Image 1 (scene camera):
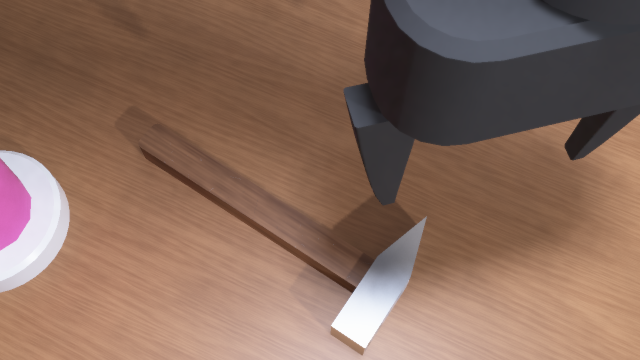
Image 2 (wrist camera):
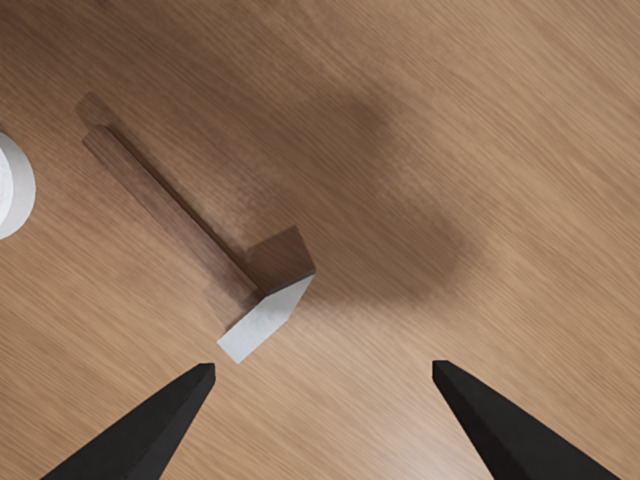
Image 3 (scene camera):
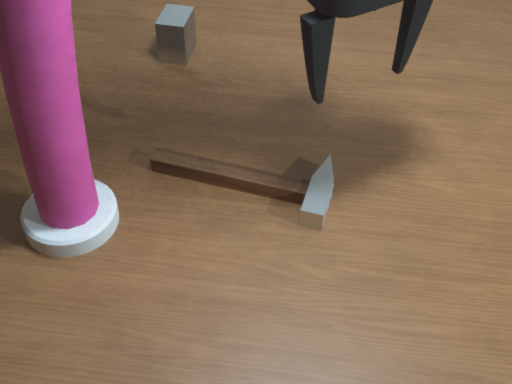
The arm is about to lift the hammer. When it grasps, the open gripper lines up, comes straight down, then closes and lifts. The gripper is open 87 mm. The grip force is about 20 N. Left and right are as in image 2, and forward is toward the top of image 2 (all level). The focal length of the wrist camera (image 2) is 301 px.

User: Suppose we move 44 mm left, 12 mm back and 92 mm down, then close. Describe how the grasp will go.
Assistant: The fingers miss it, and close on air.

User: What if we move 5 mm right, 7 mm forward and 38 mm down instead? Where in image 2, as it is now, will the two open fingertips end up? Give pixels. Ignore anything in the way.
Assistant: [250, 320] and [416, 318]

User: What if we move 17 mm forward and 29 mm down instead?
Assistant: [235, 308] and [411, 306]

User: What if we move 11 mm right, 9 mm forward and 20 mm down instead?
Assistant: [254, 330] and [441, 328]

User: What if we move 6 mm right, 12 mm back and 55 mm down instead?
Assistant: [259, 341] and [407, 339]

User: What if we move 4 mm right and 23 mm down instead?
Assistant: [239, 346] and [421, 344]

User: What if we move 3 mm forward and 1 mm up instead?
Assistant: [214, 366] and [432, 363]

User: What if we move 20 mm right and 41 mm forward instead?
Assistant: [264, 271] and [488, 268]
